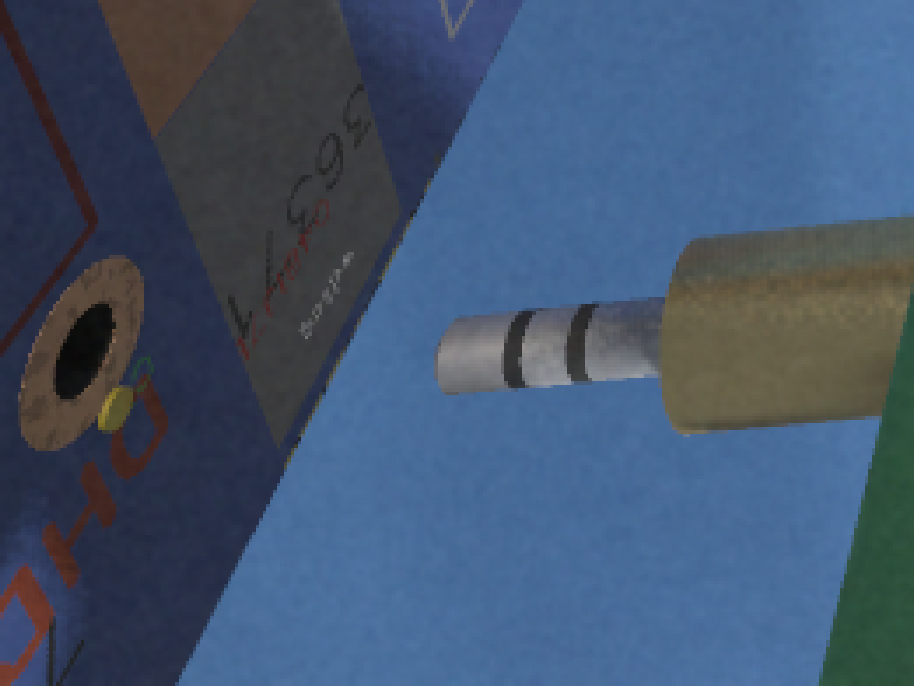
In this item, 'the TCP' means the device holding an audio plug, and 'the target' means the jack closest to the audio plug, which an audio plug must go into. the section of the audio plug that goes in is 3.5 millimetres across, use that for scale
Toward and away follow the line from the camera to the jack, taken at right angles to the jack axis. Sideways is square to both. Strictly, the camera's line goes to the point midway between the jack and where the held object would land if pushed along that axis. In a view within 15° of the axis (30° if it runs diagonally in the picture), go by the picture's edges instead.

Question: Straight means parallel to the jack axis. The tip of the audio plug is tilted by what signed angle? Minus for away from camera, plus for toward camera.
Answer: -8.9°
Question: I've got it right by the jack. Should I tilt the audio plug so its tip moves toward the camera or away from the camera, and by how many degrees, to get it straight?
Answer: Tip toward the camera, 8.9°
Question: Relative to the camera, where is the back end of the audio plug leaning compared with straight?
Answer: Toward the camera
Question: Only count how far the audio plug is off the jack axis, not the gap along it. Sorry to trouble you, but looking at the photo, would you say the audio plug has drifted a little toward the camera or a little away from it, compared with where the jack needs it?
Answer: away
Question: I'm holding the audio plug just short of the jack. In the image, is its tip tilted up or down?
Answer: Down
